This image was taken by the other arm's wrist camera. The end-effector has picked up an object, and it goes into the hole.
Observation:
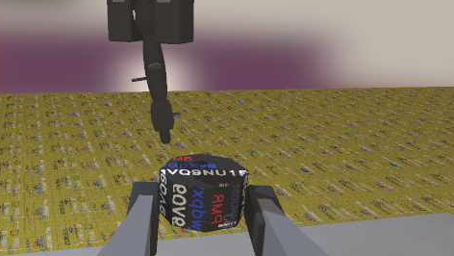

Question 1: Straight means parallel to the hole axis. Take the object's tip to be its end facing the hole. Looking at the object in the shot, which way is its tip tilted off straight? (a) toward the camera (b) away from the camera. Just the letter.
a
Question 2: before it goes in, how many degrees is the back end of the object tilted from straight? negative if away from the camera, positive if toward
-6°
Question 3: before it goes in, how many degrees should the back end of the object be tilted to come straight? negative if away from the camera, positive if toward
+6°
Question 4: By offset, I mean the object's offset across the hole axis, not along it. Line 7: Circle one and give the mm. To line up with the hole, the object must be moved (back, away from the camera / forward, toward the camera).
Forward, toward the camera, 3 mm
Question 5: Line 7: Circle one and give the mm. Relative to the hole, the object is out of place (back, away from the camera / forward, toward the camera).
Back, away from the camera, 3 mm
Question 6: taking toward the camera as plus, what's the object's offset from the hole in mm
-3 mm
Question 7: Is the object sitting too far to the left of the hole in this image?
Yes
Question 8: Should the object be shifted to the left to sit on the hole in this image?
No
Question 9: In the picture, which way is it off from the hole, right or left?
left
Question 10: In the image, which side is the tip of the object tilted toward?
Right
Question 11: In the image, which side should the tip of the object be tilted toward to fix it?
Left
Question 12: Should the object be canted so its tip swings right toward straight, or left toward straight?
Left
